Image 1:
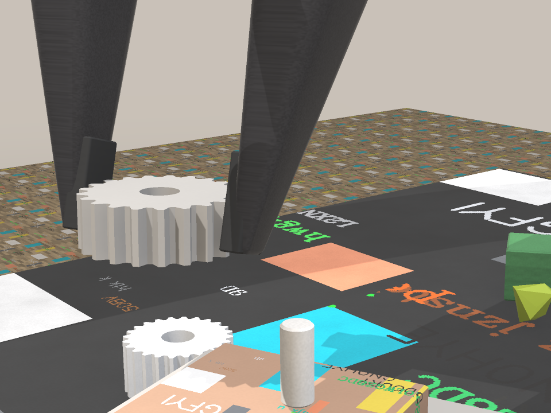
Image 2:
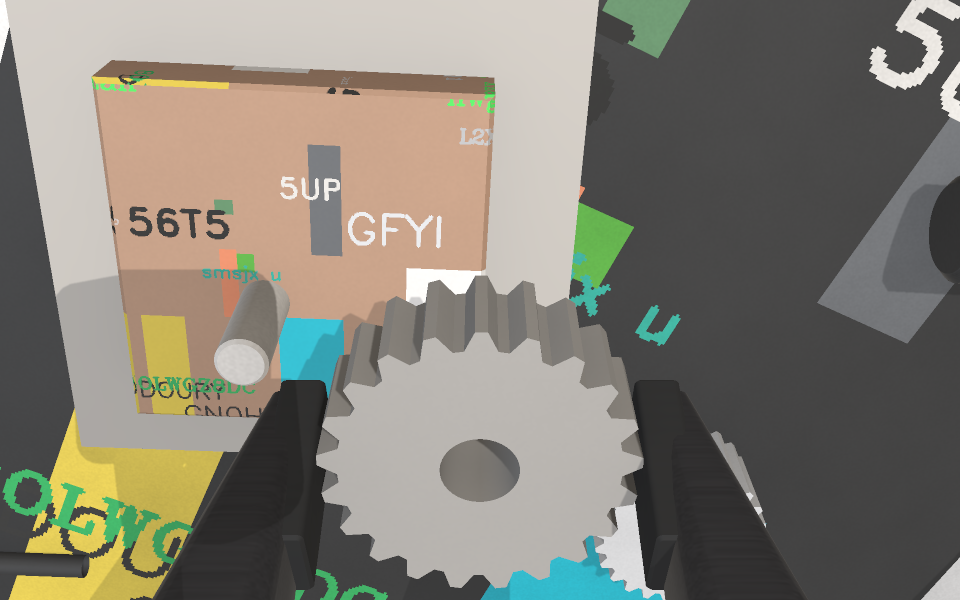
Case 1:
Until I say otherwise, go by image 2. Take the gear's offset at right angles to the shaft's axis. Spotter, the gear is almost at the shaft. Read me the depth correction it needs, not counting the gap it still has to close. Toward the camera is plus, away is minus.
-12.8 mm
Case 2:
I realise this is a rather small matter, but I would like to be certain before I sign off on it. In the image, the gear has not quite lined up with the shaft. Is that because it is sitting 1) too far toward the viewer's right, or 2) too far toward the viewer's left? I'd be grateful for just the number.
1
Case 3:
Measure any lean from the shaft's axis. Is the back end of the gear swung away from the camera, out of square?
Yes
